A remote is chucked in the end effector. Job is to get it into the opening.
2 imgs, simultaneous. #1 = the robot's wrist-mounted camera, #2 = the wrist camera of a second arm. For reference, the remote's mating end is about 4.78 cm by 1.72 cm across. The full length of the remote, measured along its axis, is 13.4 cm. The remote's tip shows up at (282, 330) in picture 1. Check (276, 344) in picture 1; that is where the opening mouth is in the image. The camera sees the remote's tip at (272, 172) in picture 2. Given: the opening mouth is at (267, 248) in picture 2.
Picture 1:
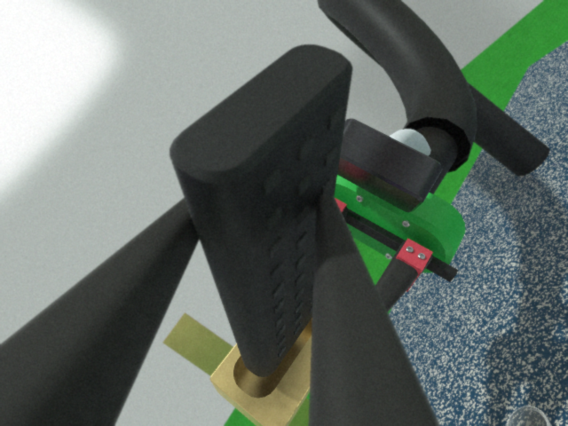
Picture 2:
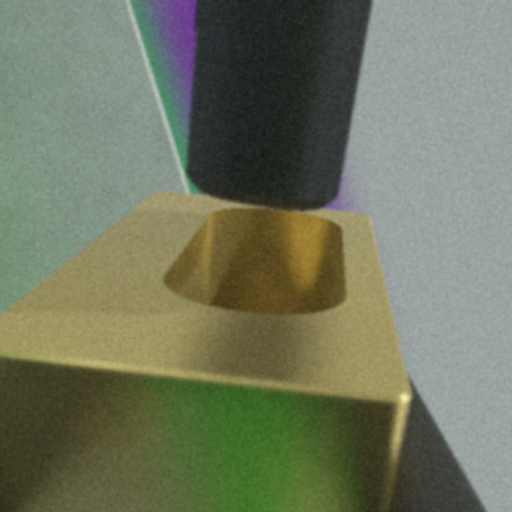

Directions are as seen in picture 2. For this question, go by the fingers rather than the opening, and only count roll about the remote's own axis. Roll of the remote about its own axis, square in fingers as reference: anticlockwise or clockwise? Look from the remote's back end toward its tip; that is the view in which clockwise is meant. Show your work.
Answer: Across its tip, its midline runs from (220, 163) to (325, 180)
Square in the fingers, that would run from (223, 169) to (318, 175)
So it's rolled about 30° clockwise
Answer: clockwise
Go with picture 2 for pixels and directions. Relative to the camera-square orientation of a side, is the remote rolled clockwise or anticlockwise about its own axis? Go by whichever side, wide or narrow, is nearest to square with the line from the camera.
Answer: clockwise
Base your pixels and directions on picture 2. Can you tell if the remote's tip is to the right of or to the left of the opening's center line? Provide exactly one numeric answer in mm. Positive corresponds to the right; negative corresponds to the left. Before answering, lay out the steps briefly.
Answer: Tip at (272, 172), opening at (267, 248)
Gap along the axis ≈ 11.7 mm
Pushed straight in, it lands at (265, 256)
Its miss has a component of 1.2 px to the left
Scale that way ≈ 6.86 px/mm
Offset = 1.2 / 6.86 = 0.2 mm
Answer: -0.2
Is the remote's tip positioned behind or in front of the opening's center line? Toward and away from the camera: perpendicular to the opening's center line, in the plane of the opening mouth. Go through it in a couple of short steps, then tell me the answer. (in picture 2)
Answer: Picture 2: tip at (272, 172), opening at (267, 248)
Picture 1: tip at (282, 330), opening at (276, 344)
Let g be the gap along the axis, d the offset away from picture 2's camera, and s the offset to the right in picture 2
s ≈ -0.2 mm
In picture 2 it looks 10.1 mm out along the axis: 0.96 g + 0.27 d = 10.1
In picture 1 it looks 6.5 mm out along the axis: 0.28 g - 0.82 d + 0.5 s = 6.5
Solving: g = 11.7 mm, d = -4.1 mm
Answer: in front
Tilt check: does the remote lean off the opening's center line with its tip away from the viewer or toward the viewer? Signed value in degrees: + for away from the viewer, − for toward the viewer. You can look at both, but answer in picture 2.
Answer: 0
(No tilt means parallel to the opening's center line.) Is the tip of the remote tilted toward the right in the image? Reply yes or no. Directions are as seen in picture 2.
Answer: no
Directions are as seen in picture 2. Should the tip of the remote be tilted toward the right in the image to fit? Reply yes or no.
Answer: yes
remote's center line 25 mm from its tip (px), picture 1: (281, 310)
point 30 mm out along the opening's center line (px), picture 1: (277, 324)
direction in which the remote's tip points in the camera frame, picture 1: [0.01, 0.60, 0.80]
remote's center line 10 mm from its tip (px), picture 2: (283, 92)
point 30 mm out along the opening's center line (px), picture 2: (287, 20)
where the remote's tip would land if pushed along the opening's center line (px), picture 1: (281, 338)
